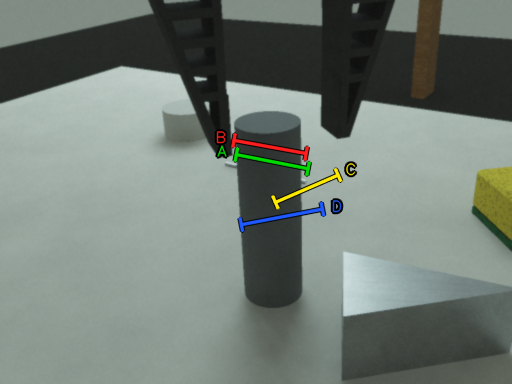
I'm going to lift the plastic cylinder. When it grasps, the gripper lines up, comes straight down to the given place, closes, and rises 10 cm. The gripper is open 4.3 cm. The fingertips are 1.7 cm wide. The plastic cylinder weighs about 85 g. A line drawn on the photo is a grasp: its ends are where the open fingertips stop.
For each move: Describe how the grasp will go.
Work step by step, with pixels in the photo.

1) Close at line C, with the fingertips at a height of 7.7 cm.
Open fingertips: (275, 202) and (338, 175)
Way in: clear.
Between the pads: nothing. They close 0.4 cm to the side of it.
Answer: The fingers miss it, and close on air.
